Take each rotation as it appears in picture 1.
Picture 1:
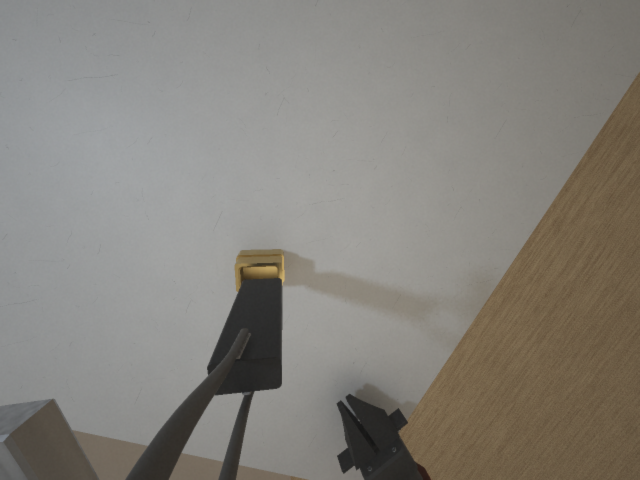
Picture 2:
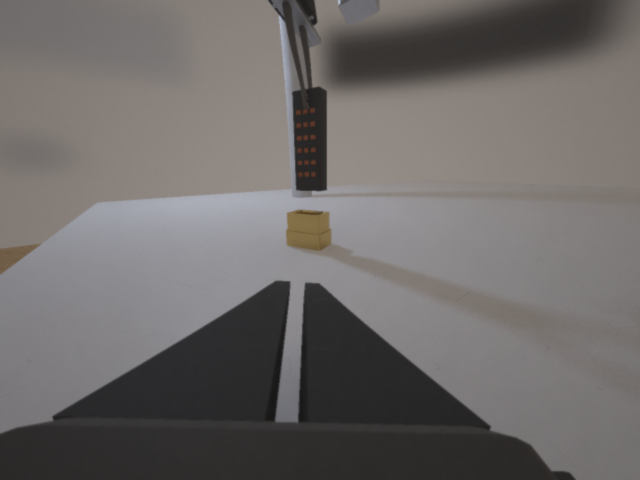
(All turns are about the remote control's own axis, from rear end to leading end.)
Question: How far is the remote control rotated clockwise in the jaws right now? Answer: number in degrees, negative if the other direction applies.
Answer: 11
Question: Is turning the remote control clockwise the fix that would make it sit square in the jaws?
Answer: no
